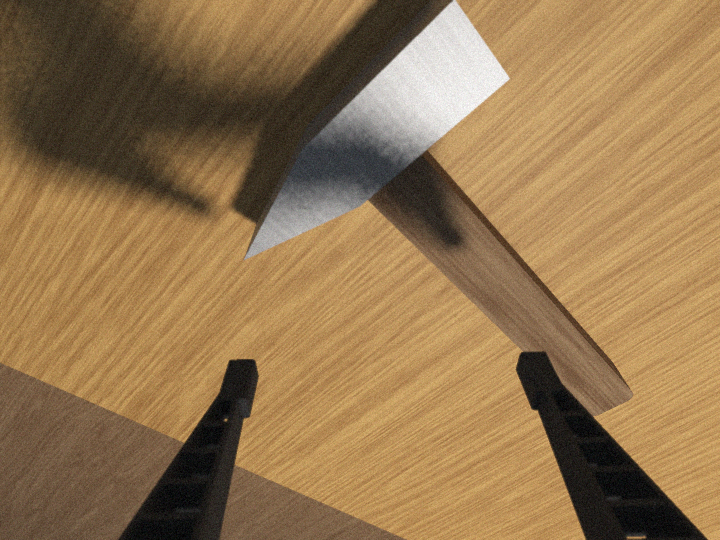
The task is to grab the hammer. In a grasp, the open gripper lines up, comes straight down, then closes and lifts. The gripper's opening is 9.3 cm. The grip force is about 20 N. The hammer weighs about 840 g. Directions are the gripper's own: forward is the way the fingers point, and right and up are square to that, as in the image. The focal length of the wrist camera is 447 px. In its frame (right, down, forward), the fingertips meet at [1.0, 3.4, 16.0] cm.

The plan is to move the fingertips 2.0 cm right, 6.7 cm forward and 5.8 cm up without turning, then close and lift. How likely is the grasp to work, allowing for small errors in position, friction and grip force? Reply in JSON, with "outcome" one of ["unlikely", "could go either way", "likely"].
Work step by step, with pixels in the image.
Open fingertips: [313, 143] and [541, 138]
Their height above the table: 1.4 cm
Way in: a finger hits the hammer at [307, 171].
Answer: {"outcome": "unlikely"}
